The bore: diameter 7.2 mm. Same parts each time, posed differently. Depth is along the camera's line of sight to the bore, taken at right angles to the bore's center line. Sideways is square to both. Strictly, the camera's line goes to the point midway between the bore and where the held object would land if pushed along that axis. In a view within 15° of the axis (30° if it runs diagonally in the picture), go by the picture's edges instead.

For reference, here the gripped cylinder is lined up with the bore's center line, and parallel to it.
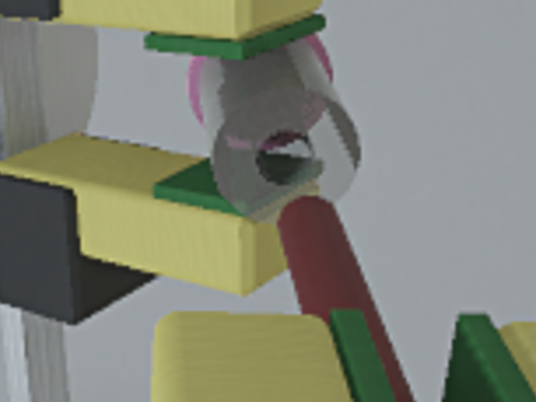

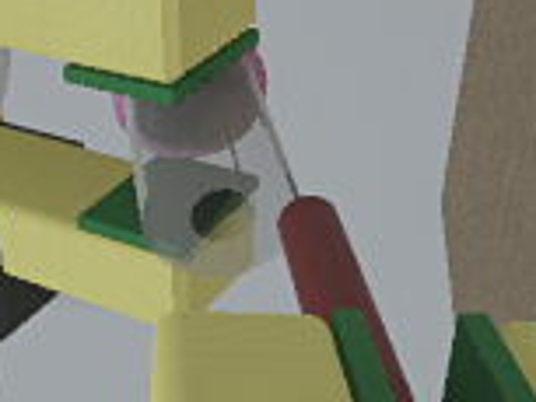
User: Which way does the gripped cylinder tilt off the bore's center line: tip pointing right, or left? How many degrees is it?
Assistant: right, 1°
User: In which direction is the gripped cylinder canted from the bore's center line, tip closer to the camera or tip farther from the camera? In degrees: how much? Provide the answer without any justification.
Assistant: farther, 11°
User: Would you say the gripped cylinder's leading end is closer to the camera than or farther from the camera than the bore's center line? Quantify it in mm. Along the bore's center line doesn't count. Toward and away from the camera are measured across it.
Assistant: closer, 0.8 mm
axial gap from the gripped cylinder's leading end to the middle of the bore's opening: 7.1 mm

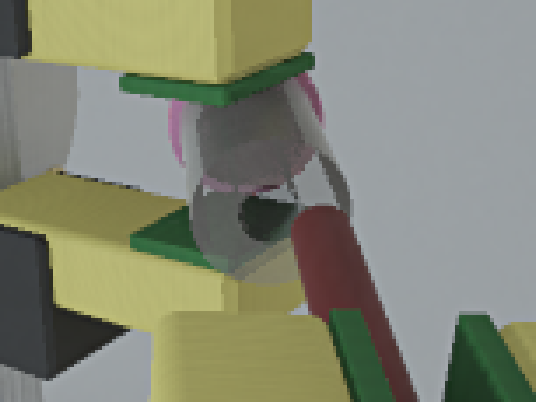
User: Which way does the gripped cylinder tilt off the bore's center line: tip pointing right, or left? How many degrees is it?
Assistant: right, 1°
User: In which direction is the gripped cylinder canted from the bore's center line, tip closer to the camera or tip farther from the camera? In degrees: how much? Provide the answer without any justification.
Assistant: farther, 2°
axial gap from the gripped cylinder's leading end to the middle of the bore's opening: 6.1 mm

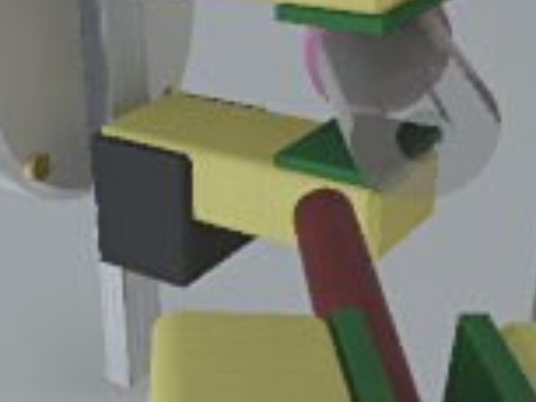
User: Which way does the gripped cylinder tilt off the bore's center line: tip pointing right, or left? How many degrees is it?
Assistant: 0°
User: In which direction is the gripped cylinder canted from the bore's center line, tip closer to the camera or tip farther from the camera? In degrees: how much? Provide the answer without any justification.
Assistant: farther, 4°
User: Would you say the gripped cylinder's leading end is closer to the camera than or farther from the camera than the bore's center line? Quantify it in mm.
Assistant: closer, 7.0 mm
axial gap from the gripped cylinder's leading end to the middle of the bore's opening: 20.4 mm

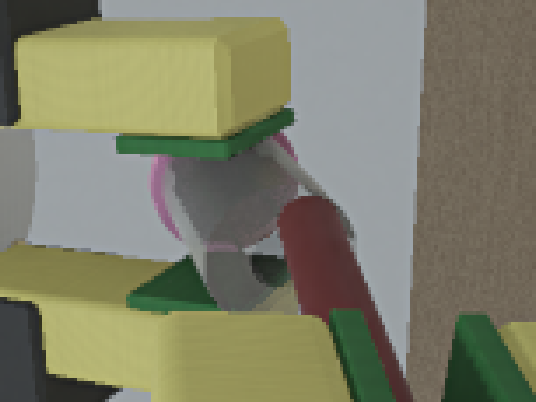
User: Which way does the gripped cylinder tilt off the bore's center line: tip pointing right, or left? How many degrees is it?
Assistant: right, 8°
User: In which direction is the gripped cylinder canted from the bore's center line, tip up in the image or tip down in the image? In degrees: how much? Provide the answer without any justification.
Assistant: up, 5°
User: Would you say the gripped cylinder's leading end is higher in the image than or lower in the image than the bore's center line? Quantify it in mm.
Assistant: higher, 7.4 mm
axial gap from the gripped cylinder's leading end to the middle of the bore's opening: 8.0 mm

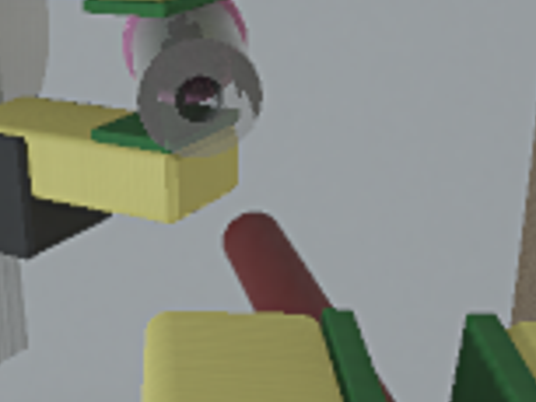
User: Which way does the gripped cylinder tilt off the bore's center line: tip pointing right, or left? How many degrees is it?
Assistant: left, 6°
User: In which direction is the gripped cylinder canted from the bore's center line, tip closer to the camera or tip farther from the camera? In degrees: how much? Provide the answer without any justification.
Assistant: farther, 1°
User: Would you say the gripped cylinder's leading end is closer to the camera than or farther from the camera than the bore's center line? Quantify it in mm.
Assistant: farther, 1.2 mm
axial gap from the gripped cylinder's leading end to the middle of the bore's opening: 45.9 mm

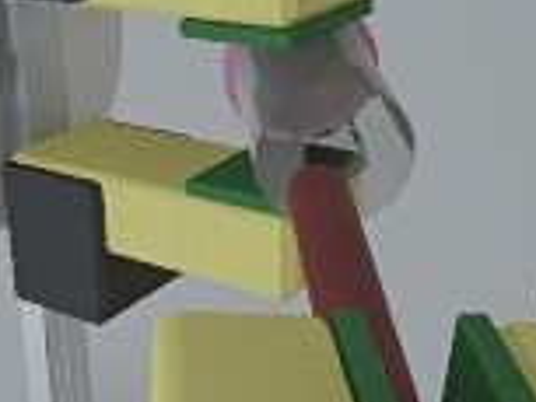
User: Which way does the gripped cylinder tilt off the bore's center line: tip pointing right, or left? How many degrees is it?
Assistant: right, 2°
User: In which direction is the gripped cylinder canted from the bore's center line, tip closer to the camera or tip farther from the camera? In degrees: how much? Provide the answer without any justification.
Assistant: closer, 3°
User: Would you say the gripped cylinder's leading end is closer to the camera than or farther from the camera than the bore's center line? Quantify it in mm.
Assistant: closer, 1.4 mm
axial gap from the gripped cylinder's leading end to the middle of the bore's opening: 9.4 mm

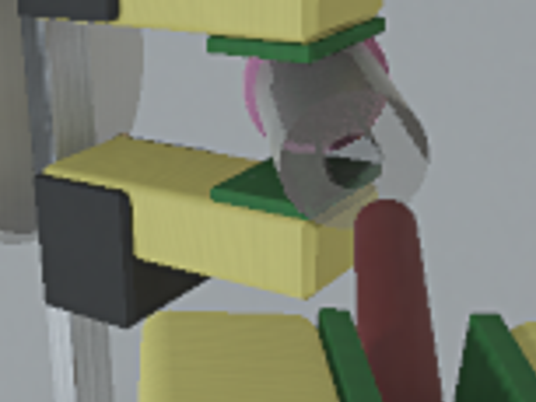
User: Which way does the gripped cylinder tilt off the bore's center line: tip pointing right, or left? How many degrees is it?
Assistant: right, 9°
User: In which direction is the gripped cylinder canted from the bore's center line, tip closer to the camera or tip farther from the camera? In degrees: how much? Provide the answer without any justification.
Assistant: farther, 5°
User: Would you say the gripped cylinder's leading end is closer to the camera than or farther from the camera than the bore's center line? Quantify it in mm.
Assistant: closer, 0.1 mm
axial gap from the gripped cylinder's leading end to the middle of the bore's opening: 18.8 mm
